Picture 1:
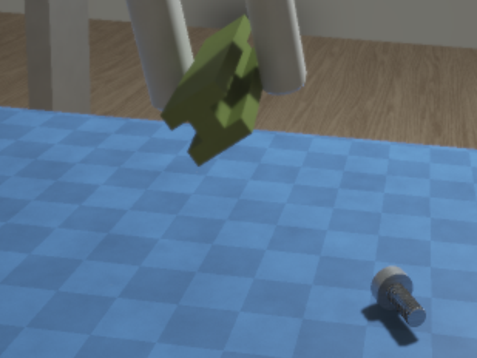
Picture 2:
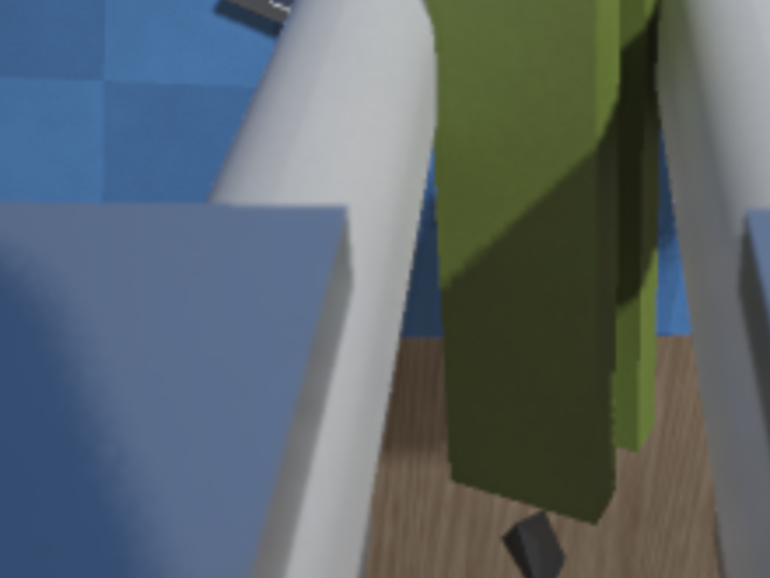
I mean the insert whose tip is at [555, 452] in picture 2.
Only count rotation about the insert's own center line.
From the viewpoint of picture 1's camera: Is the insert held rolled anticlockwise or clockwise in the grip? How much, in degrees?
Anticlockwise, 24°
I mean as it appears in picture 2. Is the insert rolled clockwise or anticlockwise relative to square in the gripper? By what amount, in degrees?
Clockwise, 24°
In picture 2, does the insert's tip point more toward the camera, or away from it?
Away
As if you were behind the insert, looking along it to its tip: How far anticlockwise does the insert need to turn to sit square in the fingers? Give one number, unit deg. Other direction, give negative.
24
